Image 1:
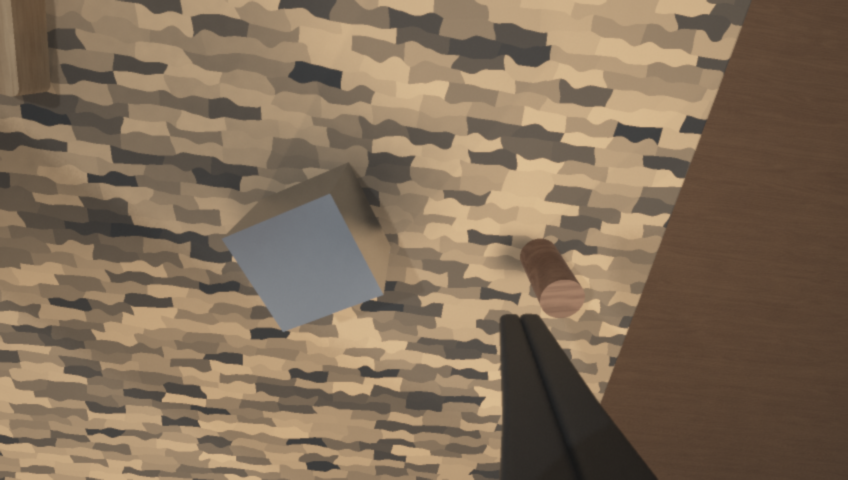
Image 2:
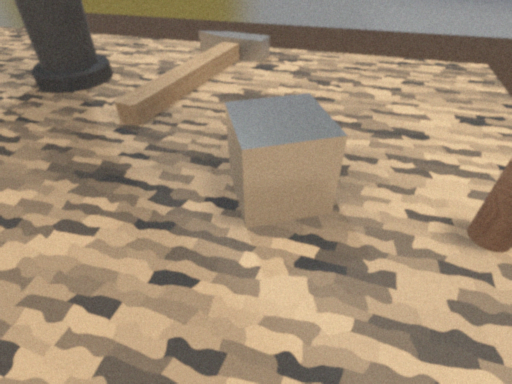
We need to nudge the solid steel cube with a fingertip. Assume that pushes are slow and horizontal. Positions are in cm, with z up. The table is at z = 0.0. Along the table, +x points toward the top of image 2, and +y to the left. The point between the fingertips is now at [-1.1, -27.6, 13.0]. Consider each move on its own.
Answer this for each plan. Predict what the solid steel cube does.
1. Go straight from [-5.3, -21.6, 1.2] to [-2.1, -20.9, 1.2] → It slides, and turns counterclockwise by about 15° (seen from above).
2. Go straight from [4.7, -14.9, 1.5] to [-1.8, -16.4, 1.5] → It slides, and turns counterclockwise by about 25° (seen from above).
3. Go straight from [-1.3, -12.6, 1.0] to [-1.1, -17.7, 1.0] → It slides along with almost no turn.
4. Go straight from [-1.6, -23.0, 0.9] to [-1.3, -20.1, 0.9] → It slides along with almost no turn.
